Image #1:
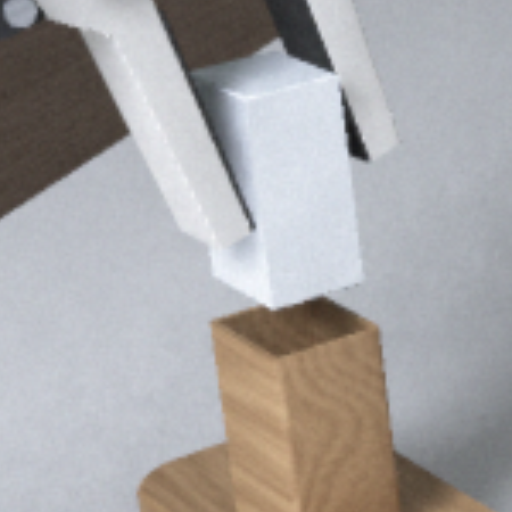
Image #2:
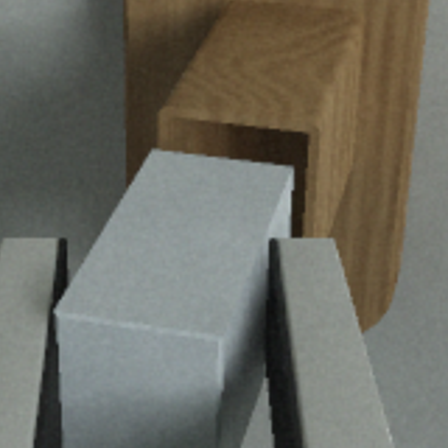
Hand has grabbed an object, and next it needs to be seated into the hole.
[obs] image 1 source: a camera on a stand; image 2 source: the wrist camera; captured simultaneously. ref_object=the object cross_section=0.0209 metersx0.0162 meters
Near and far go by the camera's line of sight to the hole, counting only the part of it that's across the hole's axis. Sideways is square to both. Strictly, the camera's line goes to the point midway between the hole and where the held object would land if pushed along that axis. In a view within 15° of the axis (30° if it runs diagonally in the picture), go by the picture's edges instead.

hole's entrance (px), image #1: (293, 324)
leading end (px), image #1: (288, 280)
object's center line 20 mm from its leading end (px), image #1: (272, 163)
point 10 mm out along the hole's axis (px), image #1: (286, 266)
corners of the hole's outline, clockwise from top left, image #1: (217, 321), (308, 292), (372, 327), (278, 358)
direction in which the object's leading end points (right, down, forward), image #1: [0.08, 0.95, 0.30]
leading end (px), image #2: (220, 236)
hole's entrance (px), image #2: (235, 205)
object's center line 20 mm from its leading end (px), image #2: (177, 330)
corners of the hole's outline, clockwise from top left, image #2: (168, 116), (309, 132), (299, 290), (167, 271)
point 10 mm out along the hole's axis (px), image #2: (216, 246)
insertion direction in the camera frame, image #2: [0.26, -0.52, 0.82]
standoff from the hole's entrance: 7.6 mm
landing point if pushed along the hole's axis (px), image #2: (234, 206)
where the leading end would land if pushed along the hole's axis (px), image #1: (293, 324)
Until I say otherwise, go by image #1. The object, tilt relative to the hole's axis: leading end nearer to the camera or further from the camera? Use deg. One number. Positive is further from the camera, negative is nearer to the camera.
0
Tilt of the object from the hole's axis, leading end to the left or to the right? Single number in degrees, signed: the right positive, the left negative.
0
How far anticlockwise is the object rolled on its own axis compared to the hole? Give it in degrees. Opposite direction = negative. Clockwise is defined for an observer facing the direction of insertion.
0
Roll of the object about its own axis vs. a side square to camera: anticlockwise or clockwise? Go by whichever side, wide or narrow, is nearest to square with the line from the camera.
anticlockwise
